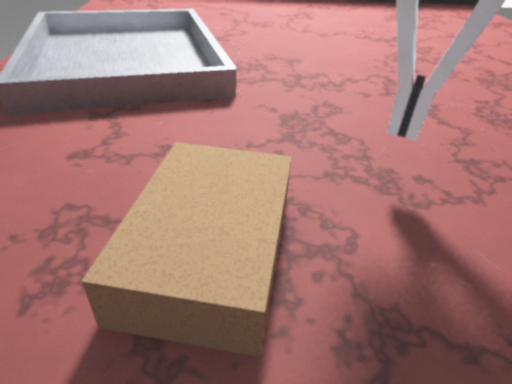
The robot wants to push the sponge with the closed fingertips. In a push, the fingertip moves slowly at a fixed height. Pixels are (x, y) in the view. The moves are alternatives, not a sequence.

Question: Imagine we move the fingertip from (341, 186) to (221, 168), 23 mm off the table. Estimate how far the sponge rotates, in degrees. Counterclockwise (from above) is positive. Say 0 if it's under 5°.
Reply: 33

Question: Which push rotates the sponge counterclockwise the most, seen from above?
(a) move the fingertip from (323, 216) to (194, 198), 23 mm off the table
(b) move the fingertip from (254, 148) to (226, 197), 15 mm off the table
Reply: (a)

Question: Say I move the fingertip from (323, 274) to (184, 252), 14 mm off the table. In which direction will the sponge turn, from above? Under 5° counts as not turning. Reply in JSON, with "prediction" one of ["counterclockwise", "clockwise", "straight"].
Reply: {"prediction": "clockwise"}

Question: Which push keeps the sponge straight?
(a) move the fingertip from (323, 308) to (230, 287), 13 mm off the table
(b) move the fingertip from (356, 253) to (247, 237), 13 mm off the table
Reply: (b)

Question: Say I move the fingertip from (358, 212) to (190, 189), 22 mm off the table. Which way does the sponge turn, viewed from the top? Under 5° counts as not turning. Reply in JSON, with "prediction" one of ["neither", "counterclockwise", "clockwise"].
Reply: {"prediction": "counterclockwise"}

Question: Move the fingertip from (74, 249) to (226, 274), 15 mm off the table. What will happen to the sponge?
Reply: It slides, and turns counterclockwise by about 45° (seen from above).
